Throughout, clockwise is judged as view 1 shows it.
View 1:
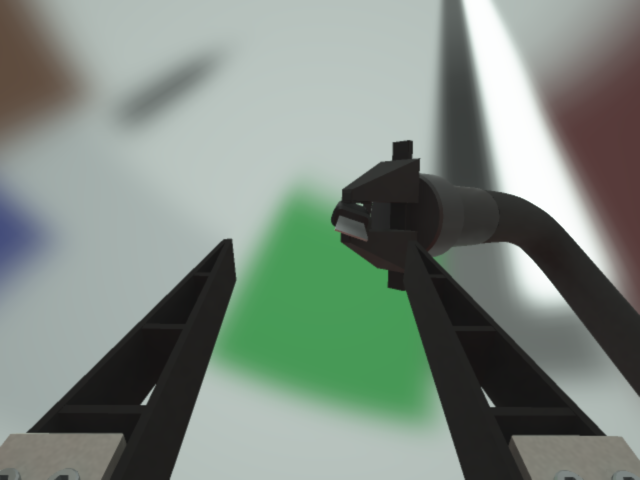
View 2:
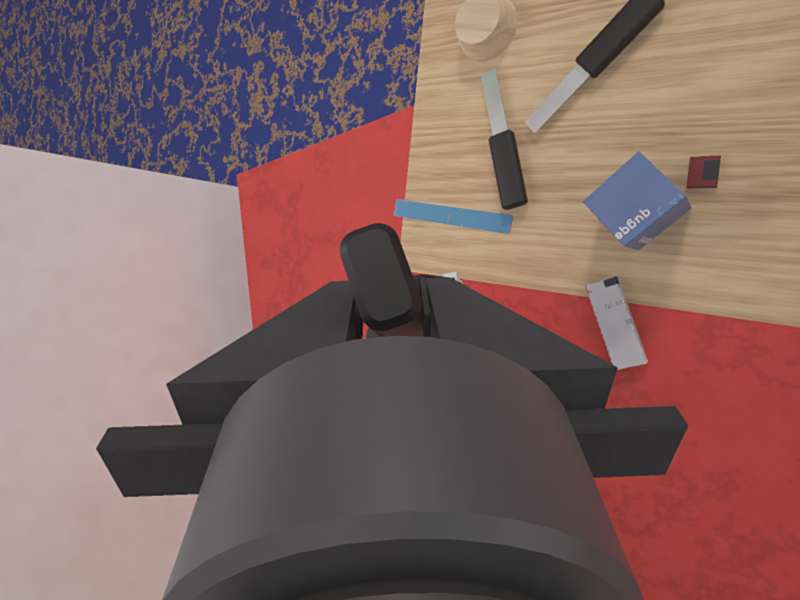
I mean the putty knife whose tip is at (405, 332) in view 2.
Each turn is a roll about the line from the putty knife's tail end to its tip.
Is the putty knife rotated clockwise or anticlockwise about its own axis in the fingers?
clockwise

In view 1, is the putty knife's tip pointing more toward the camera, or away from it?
toward

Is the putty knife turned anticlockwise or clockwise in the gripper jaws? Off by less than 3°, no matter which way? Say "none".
clockwise
